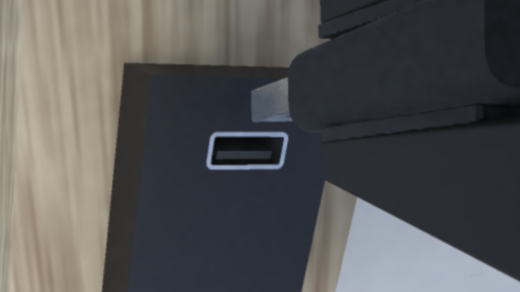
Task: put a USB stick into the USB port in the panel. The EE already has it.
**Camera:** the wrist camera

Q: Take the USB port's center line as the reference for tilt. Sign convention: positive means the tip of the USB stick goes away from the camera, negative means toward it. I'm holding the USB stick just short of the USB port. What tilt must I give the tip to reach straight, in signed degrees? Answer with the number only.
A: -11
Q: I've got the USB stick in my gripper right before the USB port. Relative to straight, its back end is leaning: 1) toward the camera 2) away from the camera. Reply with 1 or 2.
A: 1
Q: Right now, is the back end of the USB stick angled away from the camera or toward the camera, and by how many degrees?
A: Toward the camera, 11 degrees
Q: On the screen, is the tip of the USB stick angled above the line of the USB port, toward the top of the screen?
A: No
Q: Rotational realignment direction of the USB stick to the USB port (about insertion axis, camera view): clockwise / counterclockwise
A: clockwise
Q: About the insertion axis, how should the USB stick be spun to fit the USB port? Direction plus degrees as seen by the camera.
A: CW 2°
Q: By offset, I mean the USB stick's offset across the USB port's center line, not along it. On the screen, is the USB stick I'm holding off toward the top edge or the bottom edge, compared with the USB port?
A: top
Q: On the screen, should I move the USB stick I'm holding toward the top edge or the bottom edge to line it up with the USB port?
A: bottom
